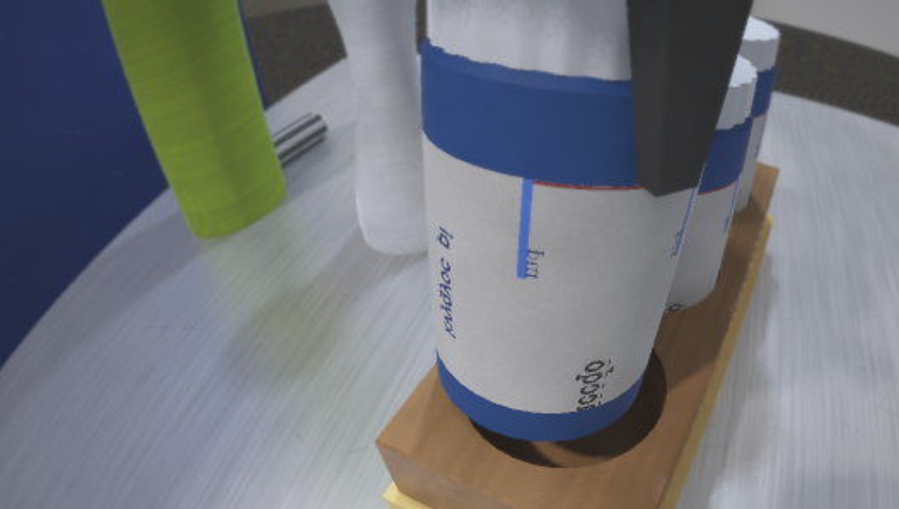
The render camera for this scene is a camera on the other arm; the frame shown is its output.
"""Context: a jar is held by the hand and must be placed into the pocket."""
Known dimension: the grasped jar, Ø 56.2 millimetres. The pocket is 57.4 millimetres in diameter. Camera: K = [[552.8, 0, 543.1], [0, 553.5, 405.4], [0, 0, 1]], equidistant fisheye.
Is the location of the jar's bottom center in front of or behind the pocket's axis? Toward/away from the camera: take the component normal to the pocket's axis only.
behind
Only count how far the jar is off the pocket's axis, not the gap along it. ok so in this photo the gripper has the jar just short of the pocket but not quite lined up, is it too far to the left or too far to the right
too far to the left
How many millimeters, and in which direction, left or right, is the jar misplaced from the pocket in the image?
6.5 mm, left
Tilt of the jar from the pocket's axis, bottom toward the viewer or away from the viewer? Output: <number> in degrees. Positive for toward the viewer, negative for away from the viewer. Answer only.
3
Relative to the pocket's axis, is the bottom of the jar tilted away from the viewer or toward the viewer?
toward
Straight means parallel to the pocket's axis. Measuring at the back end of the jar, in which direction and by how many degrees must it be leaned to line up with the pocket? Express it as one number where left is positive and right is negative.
+6°
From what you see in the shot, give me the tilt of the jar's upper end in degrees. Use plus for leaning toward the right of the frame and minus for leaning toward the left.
6°
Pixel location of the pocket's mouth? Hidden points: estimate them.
[563, 378]
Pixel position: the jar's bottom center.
[539, 362]
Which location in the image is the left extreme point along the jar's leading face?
[445, 357]
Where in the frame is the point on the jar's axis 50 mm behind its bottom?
[557, 202]
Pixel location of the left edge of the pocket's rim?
[460, 379]
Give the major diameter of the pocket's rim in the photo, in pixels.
206 px
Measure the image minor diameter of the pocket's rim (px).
160 px
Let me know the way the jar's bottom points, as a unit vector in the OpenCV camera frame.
[-0.08, 0.63, 0.77]
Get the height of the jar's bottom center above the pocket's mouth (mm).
2.9 mm
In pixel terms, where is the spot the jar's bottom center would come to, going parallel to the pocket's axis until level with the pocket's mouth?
[540, 369]
